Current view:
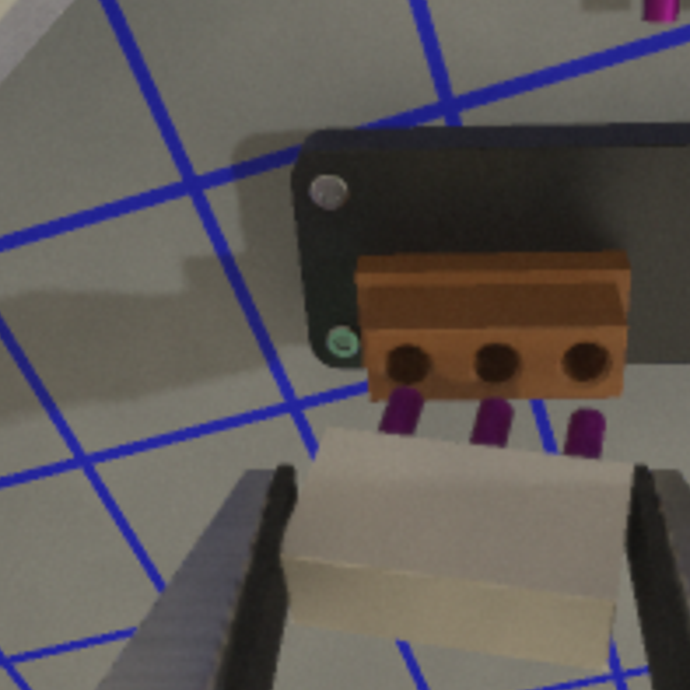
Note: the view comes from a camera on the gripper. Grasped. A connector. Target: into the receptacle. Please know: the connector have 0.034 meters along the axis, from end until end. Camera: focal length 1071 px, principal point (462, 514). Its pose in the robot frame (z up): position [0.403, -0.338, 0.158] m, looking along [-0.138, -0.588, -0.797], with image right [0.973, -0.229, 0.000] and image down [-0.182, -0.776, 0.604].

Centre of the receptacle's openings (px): (495, 366)
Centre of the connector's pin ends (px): (496, 410)
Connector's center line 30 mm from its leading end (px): (450, 589)
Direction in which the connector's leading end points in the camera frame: [0.19, -0.74, 0.65]
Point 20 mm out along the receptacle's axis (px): (499, 448)
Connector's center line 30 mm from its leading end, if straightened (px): (503, 555)

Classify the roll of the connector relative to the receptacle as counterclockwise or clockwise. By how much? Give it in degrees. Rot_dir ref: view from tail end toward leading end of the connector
Clockwise, 1°

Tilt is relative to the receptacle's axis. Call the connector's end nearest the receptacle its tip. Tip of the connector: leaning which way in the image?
Right

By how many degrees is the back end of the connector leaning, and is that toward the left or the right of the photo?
12°, toward the left.

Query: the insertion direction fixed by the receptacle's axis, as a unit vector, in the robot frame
[0.00, 0.00, -1.00]

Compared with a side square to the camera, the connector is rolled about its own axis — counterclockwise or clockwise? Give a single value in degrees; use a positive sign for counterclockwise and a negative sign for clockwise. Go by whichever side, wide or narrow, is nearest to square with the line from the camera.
+10

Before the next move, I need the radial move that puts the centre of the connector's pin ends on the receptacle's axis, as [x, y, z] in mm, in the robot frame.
[0.6, 2.2, 0.0]

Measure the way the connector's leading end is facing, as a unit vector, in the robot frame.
[0.23, 0.15, -0.96]

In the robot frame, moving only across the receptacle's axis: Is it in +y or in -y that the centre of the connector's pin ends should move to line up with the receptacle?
+y

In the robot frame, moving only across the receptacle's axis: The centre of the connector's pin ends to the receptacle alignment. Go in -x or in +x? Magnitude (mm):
+x, 0.6 mm

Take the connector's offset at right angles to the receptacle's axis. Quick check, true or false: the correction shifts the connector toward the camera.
True

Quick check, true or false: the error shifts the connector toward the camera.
False

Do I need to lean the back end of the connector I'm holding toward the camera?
Yes.

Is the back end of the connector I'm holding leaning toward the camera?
No.
